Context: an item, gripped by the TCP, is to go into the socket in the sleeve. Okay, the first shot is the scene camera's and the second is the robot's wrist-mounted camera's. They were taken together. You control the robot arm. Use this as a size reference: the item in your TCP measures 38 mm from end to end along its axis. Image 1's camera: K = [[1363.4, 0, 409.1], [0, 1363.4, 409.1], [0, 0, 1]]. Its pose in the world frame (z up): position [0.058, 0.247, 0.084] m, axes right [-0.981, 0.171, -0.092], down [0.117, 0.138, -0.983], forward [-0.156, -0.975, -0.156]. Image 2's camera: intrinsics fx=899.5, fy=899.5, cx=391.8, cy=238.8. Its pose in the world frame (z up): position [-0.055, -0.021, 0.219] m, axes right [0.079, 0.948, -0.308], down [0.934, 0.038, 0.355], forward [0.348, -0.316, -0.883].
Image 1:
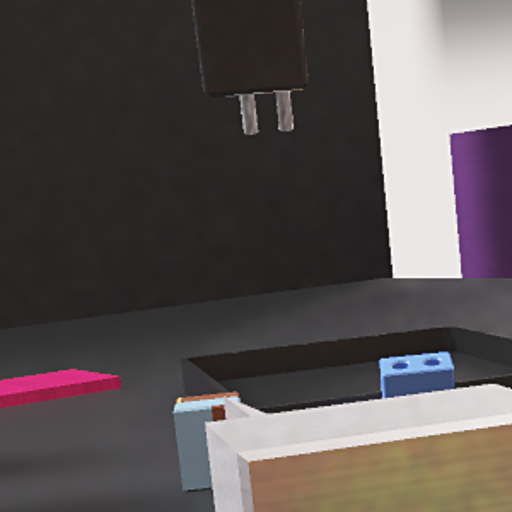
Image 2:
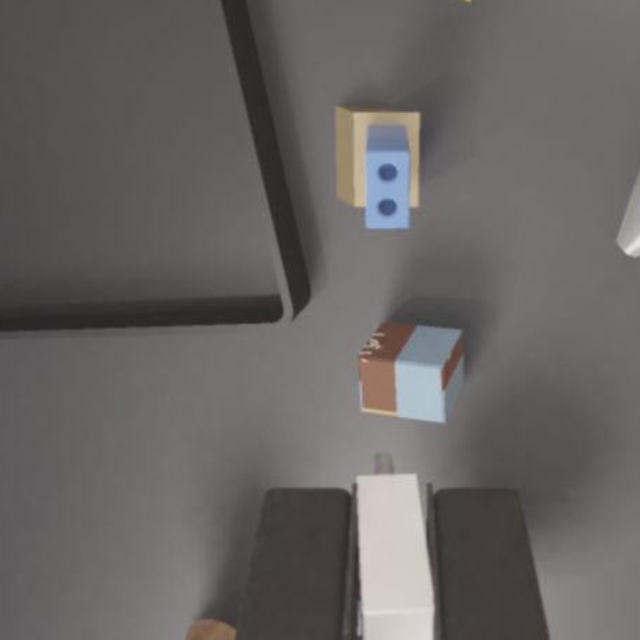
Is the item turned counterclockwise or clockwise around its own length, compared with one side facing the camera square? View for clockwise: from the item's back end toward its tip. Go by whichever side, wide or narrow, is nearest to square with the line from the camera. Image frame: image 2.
Clockwise
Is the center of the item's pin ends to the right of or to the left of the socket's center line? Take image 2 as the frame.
Left
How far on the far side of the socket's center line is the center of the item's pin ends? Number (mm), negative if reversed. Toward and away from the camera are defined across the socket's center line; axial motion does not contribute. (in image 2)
+29.8
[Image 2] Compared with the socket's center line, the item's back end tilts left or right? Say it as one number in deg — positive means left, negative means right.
-2
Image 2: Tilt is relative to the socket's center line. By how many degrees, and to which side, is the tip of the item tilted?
2° to the left
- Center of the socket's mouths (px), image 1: (416, 363)
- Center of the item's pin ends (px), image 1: (268, 130)
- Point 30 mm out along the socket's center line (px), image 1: (409, 249)
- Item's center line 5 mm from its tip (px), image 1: (266, 109)
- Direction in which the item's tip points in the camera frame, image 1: [0.06, 0.86, 0.51]
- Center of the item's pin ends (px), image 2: (383, 479)
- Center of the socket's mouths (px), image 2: (387, 190)
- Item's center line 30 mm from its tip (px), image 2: (394, 616)
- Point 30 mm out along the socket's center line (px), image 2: (390, 242)
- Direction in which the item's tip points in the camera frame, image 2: [-0.06, -0.38, 0.92]
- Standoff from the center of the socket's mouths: 61.2 mm
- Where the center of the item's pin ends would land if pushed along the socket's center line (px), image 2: (379, 313)
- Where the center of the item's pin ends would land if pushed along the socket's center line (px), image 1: (295, 372)
